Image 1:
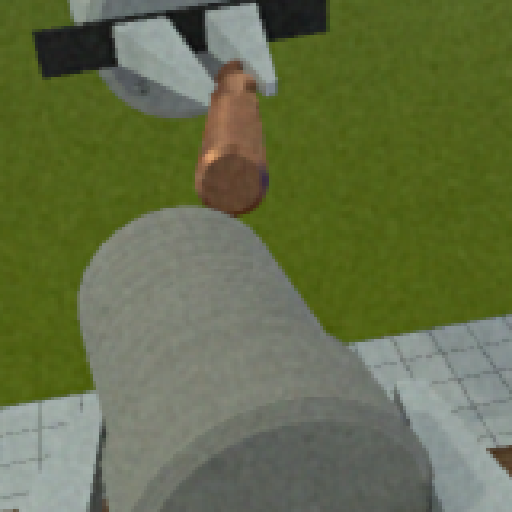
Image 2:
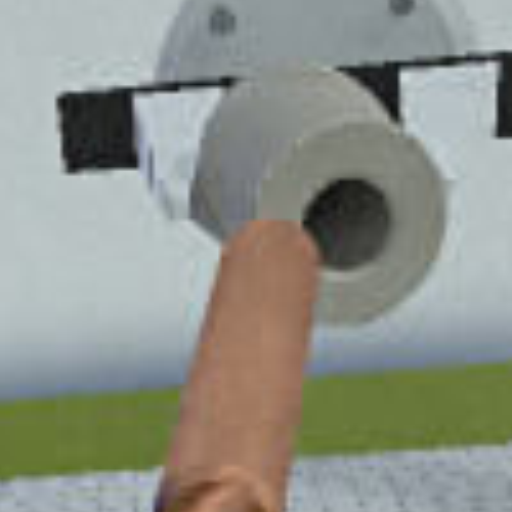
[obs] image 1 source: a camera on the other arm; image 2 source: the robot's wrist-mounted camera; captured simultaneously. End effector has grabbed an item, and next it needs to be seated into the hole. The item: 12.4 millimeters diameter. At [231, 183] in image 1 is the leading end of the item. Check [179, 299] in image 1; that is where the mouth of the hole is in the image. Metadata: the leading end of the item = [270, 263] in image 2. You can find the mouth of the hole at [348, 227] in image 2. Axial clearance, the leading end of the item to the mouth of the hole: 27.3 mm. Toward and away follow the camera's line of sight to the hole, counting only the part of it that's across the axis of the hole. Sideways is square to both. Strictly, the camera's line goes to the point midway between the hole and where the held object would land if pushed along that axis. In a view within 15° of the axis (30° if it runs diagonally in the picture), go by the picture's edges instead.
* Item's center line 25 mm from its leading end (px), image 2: [249, 361]
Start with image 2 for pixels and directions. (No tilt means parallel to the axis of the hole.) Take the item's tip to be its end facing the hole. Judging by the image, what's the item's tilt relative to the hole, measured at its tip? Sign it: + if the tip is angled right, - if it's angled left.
13.7°
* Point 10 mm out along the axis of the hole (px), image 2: [364, 245]
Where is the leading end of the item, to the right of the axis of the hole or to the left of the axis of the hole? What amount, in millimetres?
15.8 mm left
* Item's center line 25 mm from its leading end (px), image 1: [232, 151]
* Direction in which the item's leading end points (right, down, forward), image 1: [0.00, 0.40, -0.92]
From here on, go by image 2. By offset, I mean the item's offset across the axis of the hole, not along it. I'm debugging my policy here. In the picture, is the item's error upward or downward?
Upward
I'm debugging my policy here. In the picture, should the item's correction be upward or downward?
Downward
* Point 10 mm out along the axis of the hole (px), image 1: [164, 268]
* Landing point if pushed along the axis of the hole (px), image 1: [282, 252]
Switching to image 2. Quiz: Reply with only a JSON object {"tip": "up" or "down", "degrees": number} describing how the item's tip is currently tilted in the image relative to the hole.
{"tip": "up", "degrees": 10.6}
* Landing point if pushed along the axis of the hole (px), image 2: [238, 212]
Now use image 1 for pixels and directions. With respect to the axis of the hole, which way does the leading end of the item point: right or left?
Left
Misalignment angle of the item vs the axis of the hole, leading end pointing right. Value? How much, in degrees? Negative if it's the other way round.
-10.4
